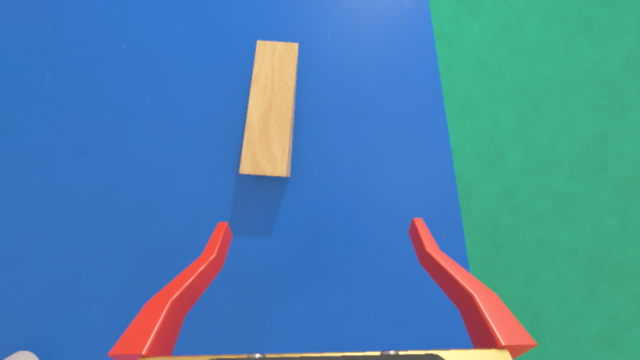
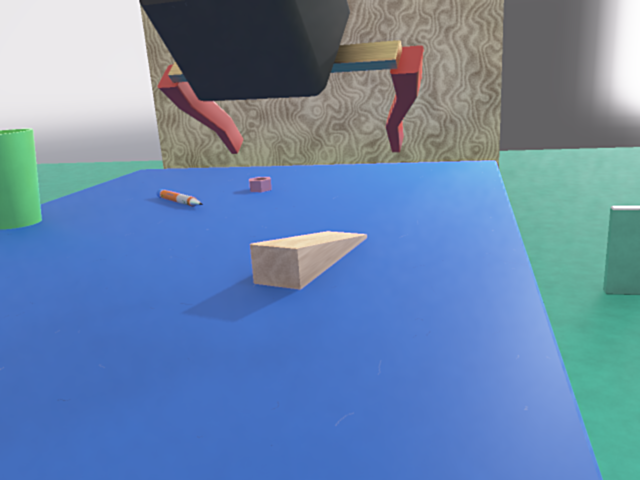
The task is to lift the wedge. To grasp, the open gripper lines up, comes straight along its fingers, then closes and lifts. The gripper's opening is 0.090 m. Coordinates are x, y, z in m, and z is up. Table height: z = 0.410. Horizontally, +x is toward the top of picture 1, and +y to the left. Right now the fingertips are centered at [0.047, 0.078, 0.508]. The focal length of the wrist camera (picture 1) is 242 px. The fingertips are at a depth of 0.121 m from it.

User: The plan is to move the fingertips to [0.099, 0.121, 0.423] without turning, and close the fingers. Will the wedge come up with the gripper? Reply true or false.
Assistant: true

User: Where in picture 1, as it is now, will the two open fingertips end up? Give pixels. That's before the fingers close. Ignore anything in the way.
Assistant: [216, 146] and [322, 144]

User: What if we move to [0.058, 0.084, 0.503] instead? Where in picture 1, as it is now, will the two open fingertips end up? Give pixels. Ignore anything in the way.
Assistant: [223, 205] and [396, 201]

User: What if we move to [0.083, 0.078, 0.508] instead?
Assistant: [230, 156] and [410, 152]

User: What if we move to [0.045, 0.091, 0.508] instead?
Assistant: [204, 233] and [384, 229]

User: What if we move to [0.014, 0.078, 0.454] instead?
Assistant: [257, 259] and [382, 256]

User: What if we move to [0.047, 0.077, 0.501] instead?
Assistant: [238, 226] and [407, 222]

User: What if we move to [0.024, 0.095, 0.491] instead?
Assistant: [212, 262] and [370, 259]

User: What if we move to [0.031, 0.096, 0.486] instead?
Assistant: [214, 249] and [366, 245]

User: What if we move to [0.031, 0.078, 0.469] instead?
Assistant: [251, 240] and [388, 237]
